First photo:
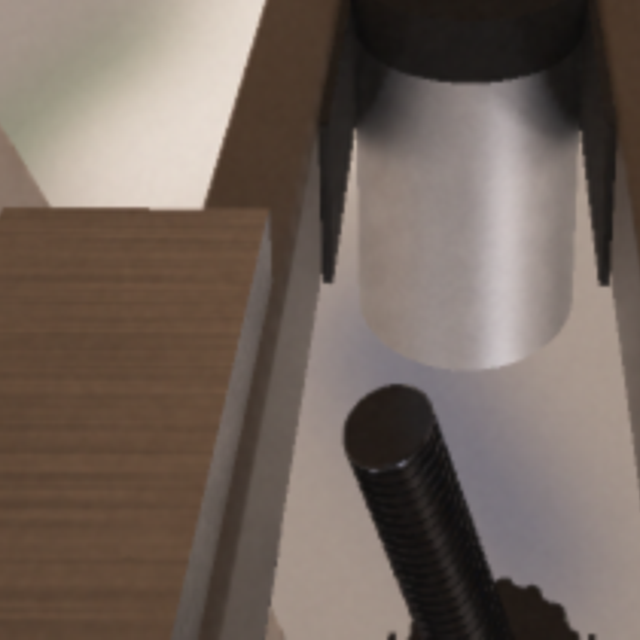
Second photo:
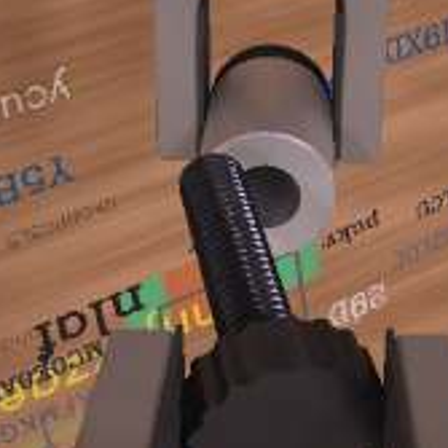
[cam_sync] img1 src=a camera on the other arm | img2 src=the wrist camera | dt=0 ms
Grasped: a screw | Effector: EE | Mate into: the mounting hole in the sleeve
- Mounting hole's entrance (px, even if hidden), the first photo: (466, 293)
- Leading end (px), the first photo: (387, 423)
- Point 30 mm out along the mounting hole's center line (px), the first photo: (463, 518)
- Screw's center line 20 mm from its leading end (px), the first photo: (434, 548)
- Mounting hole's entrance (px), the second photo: (265, 197)
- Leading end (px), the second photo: (210, 179)
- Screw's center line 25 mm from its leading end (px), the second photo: (243, 288)
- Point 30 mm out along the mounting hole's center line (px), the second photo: (259, 302)
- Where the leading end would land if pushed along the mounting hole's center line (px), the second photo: (215, 151)
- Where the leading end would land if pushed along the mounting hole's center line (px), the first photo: (386, 347)
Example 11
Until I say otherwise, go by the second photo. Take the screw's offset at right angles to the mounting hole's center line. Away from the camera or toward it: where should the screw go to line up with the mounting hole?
Away from it
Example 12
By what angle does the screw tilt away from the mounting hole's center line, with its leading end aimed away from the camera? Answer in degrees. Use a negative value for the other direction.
-7
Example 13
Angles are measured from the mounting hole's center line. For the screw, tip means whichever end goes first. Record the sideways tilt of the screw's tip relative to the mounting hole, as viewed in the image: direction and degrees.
Left, 14°
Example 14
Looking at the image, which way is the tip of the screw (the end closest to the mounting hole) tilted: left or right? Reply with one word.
left
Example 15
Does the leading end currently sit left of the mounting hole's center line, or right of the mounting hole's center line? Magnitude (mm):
8.5 mm left
